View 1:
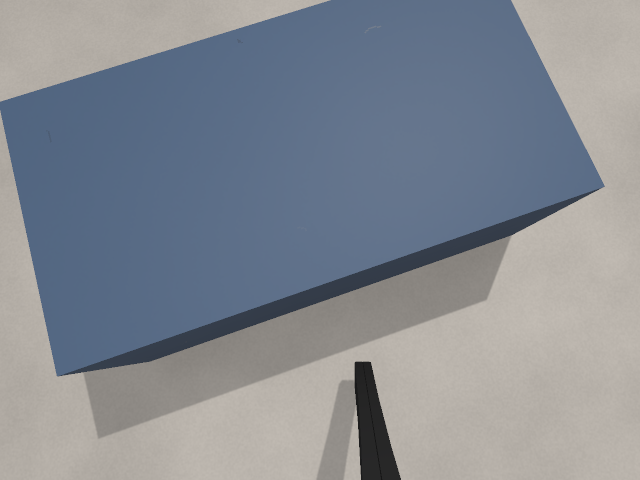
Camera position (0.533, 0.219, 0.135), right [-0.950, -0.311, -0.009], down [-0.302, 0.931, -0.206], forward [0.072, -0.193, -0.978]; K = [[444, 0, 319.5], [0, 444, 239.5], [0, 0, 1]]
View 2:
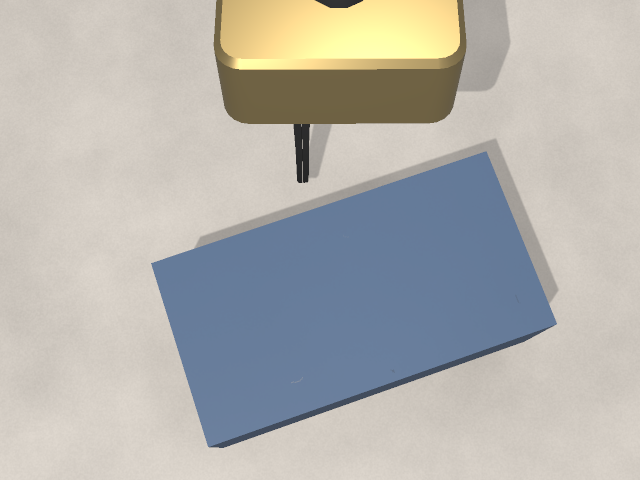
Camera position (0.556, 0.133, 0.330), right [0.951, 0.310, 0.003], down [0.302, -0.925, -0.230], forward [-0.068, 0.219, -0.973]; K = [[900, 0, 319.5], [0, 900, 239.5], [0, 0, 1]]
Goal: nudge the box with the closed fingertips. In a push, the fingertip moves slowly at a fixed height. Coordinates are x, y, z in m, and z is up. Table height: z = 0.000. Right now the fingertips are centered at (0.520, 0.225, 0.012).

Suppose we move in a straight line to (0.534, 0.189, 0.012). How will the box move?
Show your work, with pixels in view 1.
The push goes from (362, 370) to (351, 230).
In view 1, it goes mostly up.
The center of mass is at (299, 180). Projected to the push's height, it's at (301, 192).
The push's line passes right of the center of mass.
Pushing up, right of the center of mass, turns it counterclockwise.
Answer: It slides, and turns counterclockwise by about 10° (seen from above).
